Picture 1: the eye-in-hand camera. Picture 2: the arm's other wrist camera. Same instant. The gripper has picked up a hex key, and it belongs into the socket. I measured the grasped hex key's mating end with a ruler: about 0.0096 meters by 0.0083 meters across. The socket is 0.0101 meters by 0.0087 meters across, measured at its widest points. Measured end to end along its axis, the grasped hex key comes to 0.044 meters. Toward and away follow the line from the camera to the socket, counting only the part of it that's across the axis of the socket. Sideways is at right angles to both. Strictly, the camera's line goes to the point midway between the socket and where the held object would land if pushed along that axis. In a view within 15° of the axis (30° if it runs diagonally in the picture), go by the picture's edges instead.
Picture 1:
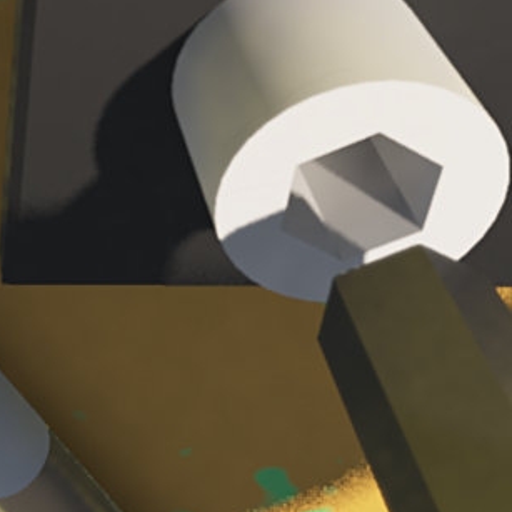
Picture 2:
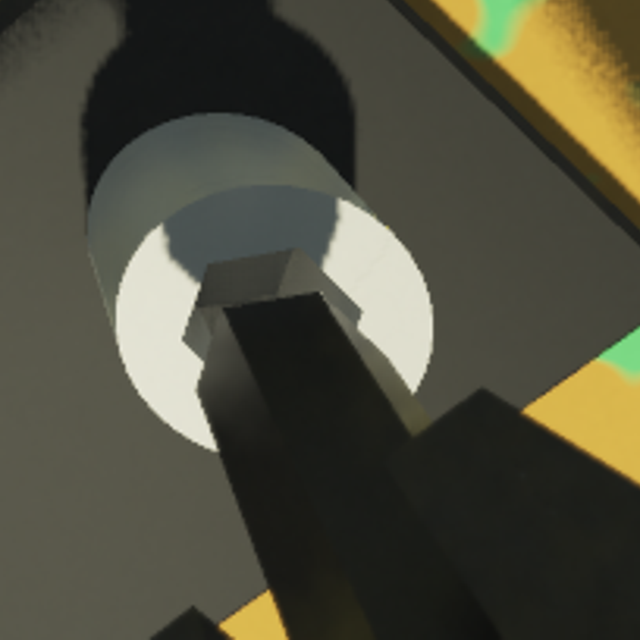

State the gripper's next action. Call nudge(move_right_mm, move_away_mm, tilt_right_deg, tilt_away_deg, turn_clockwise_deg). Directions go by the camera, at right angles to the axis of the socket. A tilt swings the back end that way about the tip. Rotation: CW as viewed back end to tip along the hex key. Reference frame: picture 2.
nudge(0.4, 1.4, 1, 1, 1)
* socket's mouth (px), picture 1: (360, 198)
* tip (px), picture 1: (396, 299)
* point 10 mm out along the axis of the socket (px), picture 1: (428, 328)
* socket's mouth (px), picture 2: (270, 325)
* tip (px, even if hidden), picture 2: (287, 368)
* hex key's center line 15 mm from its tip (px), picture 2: (387, 560)
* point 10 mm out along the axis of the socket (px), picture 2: (327, 425)
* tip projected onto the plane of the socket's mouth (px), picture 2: (253, 307)
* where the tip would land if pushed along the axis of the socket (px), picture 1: (355, 217)
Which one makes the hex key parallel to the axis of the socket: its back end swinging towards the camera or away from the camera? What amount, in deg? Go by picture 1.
towards, 1 deg
